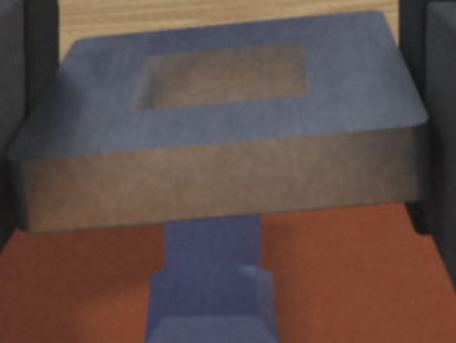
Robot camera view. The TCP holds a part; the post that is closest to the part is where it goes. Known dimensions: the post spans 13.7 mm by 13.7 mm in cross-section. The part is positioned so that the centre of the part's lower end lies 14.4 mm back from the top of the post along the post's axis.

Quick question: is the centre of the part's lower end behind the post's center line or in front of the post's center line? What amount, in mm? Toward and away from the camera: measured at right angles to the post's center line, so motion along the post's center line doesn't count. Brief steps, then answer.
Leading end at [228, 137], post at [211, 290]
Gap along the axis ≈ 14.4 mm
Pushed straight on, it lands at [229, 257]
Its miss has a component of 32.6 px away from the viewer
Scale that way ≈ 4.89 px/mm
Offset = 32.6 / 4.89 = 6.7 mm
So: behind, 6.7 mm
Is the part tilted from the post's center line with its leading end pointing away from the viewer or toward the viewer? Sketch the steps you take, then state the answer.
Leading end at [228, 137]
10 mm back along its center line: [218, 50]
If it were straight, that would be at [228, 50]
The difference has a component of 1.0 px away from the viewer
At about 3.05 px/mm, that's 1.0 / 3.05 = 0.3 mm
Its tail end leans asin(0.3 / 10) = 2° that way, so its leading end points toward the viewer
So: toward
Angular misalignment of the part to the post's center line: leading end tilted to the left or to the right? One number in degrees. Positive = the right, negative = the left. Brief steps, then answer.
Leading end at [228, 137]
10 mm back along its center line: [218, 50]
If it were straight, that would be at [228, 50]
The difference has a component of 9.3 px to the left
At about 9.24 px/mm, that's 9.3 / 9.24 = 1.0 mm
Its tail end leans asin(1.0 / 10) = 6° that way, so its leading end points to the right
So: +6
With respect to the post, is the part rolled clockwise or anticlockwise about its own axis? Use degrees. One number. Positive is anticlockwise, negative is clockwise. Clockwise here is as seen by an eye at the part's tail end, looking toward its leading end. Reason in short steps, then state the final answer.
Across its leading end, its midline runs from [53, 152] to [407, 121]
Matched to the post, that would run from [52, 156] to [406, 118]
So it's rolled about 3° clockwise
So: -3
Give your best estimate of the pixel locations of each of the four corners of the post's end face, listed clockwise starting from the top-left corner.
[167, 266], [254, 265], [258, 315], [164, 316]
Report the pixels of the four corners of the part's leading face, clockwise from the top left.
[82, 92], [386, 64], [437, 201], [13, 236]
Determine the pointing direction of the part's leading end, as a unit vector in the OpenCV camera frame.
[0.11, 0.98, 0.17]
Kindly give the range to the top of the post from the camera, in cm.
12.0 cm
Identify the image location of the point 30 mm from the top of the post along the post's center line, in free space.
[208, 19]
